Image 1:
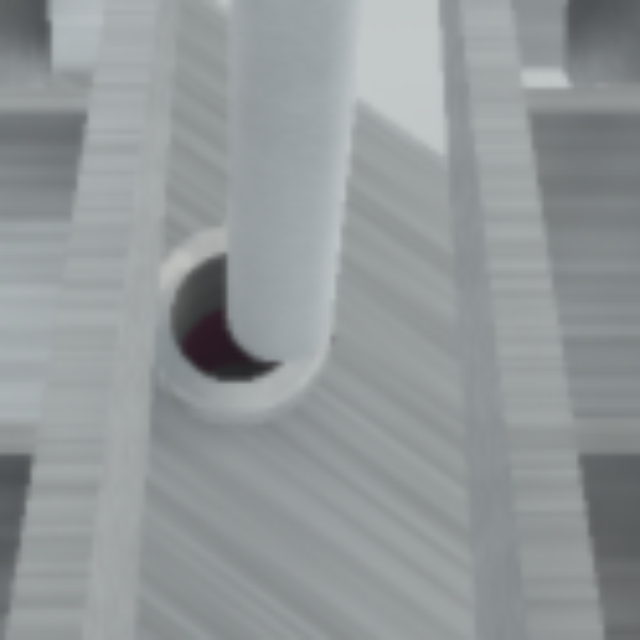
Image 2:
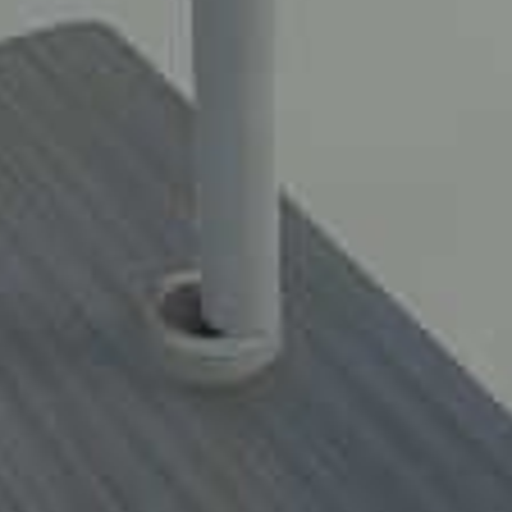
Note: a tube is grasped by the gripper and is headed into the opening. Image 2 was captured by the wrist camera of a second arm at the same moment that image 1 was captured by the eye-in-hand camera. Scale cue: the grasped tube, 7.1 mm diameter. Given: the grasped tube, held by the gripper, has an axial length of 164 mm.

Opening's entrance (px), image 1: x=236, y=316
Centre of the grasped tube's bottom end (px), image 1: x=279, y=309
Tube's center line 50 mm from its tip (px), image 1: x=292, y=85
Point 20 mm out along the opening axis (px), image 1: x=231, y=233
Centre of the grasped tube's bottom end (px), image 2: x=240, y=309
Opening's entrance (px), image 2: x=209, y=307
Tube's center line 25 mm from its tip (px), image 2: x=235, y=69
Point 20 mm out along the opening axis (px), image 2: x=201, y=117
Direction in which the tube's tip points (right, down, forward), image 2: [0.02, 0.85, 0.52]
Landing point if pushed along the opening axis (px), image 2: x=240, y=313
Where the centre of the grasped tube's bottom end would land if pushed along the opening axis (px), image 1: x=279, y=311
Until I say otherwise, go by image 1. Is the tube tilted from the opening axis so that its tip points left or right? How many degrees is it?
Left, 1°
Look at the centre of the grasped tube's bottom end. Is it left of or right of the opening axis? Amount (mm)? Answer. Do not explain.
Right, 2.9 mm
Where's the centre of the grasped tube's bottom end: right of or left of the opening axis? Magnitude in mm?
Right, 2.9 mm
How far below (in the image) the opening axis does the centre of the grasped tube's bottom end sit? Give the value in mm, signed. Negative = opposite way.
-0.4
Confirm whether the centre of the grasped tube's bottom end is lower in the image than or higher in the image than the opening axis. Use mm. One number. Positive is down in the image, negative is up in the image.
-0.4
